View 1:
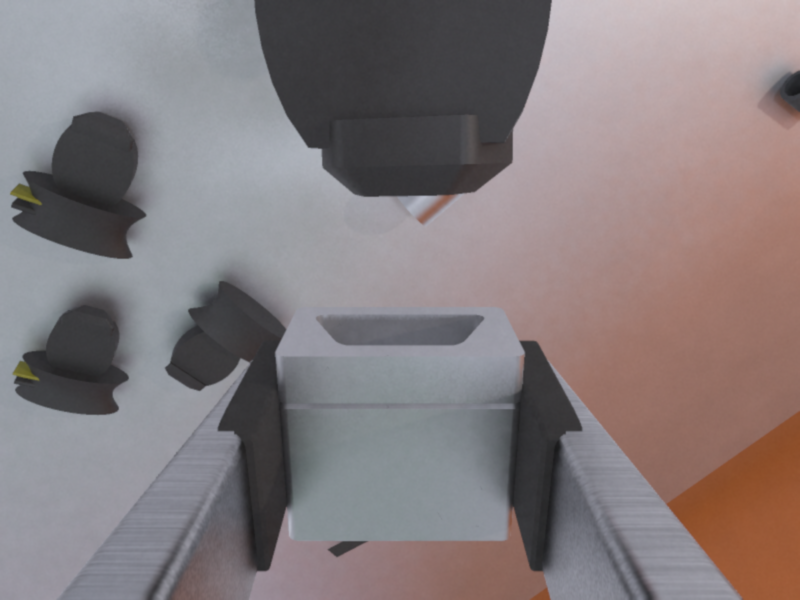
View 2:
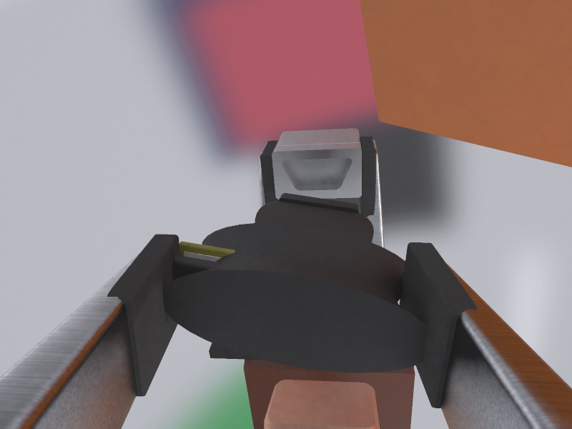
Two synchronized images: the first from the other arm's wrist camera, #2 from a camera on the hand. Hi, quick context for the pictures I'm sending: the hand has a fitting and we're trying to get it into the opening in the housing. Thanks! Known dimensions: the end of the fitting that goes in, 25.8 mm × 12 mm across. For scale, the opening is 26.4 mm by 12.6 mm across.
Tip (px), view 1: x=409, y=194
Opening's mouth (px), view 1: x=399, y=328
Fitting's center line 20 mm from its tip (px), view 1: x=406, y=25
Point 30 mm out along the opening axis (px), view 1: x=399, y=116
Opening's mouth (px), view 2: x=317, y=174
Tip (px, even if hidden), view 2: x=318, y=211
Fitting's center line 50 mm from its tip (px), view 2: x=301, y=284
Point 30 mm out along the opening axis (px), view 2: x=312, y=207
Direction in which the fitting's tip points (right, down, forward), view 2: [0.15, -0.34, 0.93]
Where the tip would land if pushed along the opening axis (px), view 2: x=321, y=188
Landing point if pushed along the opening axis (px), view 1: x=409, y=343
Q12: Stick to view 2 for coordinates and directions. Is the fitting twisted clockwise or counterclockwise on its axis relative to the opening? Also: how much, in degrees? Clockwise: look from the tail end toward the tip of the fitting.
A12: Clockwise, 10 degrees
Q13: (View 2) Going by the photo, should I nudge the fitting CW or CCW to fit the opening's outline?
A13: Nudge it 10° CCW.
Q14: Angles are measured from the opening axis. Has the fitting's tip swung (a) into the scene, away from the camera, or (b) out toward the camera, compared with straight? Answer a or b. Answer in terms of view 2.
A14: a
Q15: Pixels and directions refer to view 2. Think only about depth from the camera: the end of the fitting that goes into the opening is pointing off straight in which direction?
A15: Away from the camera
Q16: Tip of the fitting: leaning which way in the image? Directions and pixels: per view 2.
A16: Right
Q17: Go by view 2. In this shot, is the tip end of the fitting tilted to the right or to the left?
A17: It's tilted to the right.
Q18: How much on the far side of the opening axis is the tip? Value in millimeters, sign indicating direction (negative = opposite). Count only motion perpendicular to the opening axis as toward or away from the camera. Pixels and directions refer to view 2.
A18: 5.4
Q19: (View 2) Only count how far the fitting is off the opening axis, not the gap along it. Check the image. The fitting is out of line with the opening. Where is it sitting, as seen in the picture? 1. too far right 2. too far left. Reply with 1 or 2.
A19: 1
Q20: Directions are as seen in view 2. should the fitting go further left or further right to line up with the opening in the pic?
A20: further left
